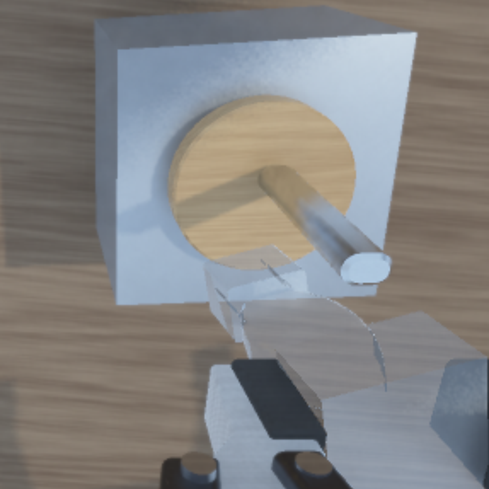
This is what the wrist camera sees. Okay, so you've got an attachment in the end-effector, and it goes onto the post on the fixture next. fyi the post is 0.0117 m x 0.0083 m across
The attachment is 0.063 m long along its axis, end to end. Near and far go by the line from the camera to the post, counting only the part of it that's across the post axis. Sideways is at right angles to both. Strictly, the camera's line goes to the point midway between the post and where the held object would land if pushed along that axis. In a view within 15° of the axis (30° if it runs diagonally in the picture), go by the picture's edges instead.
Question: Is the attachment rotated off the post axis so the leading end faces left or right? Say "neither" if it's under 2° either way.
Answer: Left

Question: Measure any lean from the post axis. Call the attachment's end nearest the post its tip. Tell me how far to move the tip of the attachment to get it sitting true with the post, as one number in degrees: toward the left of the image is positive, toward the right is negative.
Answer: -7°

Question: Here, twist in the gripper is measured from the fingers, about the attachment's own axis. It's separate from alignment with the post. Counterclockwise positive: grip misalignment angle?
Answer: +14°

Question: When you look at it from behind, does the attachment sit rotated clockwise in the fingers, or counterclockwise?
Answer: counterclockwise

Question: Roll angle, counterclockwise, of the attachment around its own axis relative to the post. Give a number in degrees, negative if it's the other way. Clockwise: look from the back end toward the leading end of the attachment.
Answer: 11
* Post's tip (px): [368, 271]
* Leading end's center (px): [241, 278]
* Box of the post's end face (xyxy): [348, 259, 389, 283]
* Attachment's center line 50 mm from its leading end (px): [362, 399]
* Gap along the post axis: 3 mm
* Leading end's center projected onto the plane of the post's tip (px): [238, 273]
